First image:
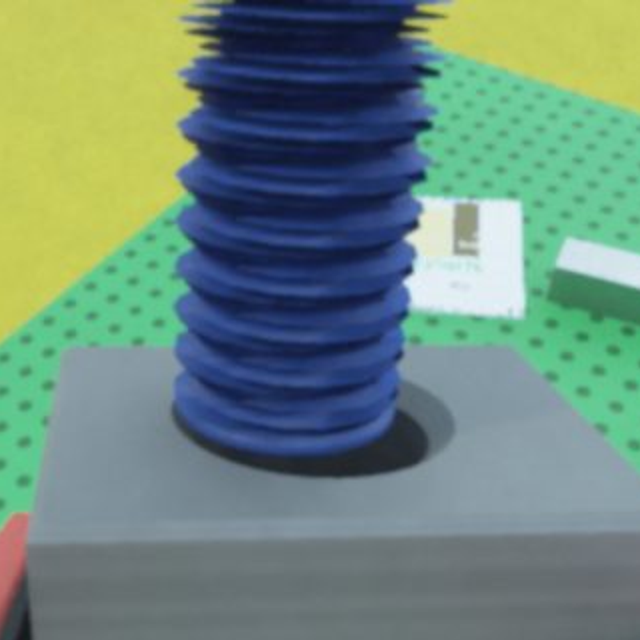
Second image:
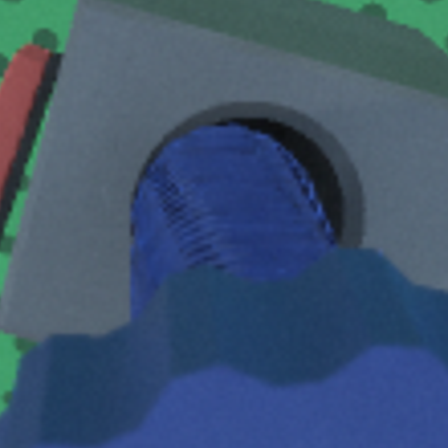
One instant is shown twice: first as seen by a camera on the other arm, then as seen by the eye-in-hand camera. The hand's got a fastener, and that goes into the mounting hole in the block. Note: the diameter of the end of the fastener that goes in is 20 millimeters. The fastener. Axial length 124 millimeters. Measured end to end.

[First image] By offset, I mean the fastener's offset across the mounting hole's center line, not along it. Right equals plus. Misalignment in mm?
-2.5 mm
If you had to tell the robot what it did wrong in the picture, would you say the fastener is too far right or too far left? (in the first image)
I'd say it's too far left.
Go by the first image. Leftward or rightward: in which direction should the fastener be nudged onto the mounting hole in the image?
Rightward
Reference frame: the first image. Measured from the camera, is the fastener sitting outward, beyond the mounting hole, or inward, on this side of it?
Inward
